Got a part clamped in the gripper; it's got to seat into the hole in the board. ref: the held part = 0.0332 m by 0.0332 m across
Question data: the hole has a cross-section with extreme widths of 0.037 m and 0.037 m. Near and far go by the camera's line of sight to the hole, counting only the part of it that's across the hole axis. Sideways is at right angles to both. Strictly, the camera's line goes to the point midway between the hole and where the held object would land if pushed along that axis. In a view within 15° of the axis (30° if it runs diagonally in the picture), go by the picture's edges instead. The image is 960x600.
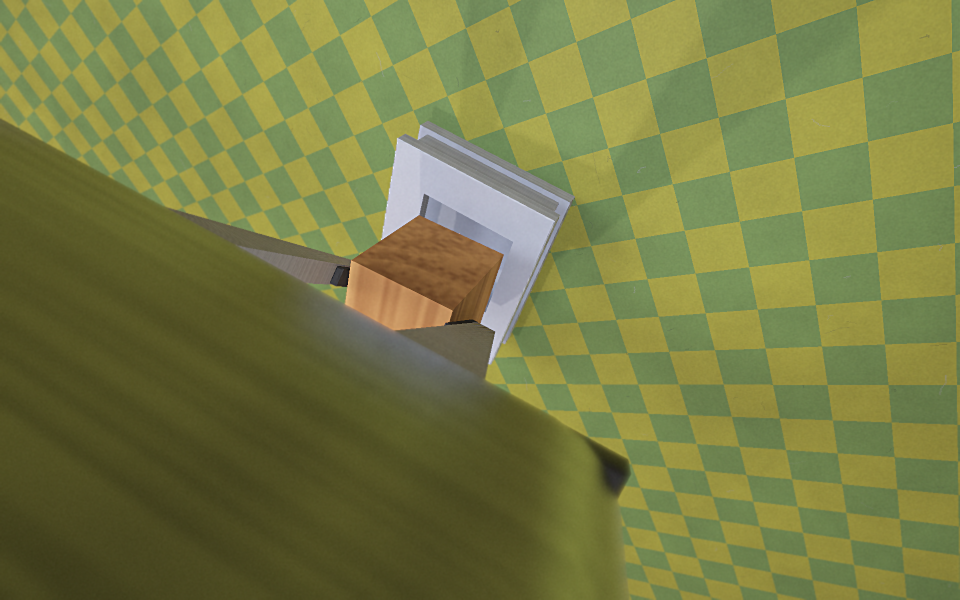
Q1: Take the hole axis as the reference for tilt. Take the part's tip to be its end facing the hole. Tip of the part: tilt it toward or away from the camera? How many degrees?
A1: Toward, 8°
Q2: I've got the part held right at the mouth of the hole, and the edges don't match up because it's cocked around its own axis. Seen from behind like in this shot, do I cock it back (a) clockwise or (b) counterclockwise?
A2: a
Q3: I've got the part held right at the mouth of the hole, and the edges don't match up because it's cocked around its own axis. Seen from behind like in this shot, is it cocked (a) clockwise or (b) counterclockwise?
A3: b
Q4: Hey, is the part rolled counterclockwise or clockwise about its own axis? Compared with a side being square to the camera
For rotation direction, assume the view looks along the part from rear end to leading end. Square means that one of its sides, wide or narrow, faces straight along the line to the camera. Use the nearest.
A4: Counterclockwise
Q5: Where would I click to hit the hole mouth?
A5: [456, 256]
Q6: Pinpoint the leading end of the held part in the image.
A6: [449, 273]
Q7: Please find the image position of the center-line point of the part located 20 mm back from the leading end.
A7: [423, 298]
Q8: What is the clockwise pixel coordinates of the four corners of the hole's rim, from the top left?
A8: [423, 193], [513, 241], [485, 312], [407, 267]
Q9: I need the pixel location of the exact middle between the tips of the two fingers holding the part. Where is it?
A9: [425, 303]
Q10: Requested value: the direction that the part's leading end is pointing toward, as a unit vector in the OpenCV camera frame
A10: [0.39, -0.46, 0.80]
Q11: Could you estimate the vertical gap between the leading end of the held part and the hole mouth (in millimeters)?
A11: 11.2
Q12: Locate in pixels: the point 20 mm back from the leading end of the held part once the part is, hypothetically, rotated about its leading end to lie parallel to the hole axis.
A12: [420, 304]
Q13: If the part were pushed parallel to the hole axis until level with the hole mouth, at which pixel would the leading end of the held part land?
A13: [464, 258]
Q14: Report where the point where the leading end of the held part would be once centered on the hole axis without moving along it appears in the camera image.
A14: [441, 271]
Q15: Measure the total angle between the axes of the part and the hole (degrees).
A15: 8
